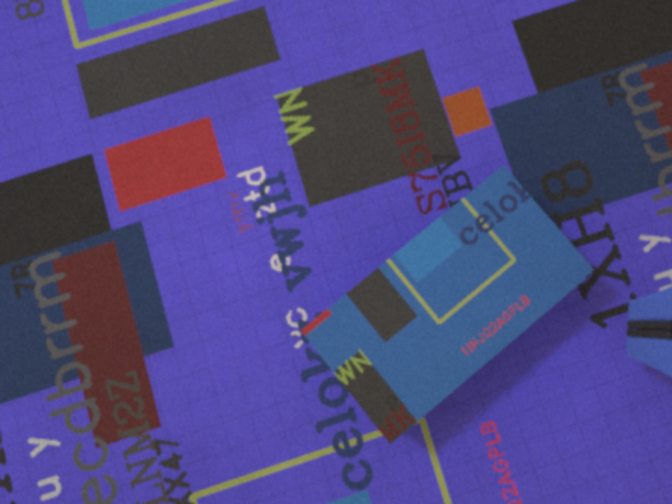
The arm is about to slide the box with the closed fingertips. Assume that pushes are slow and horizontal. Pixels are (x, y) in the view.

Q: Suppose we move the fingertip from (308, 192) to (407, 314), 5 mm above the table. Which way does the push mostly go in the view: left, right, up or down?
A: down

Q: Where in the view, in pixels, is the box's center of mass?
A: (449, 301)

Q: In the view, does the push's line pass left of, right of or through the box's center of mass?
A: Left of it

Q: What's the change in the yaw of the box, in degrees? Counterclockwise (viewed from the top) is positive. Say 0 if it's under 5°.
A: 30
